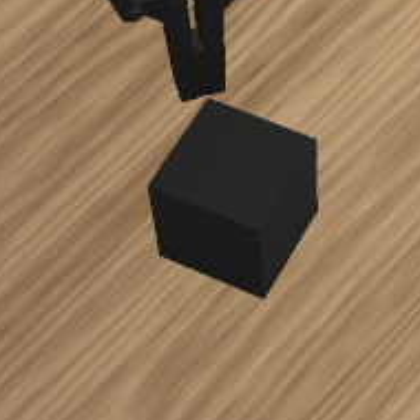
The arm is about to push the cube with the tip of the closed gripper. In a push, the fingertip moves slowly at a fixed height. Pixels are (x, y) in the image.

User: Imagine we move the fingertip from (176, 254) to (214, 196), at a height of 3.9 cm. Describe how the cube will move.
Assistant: It slides along with almost no turn.
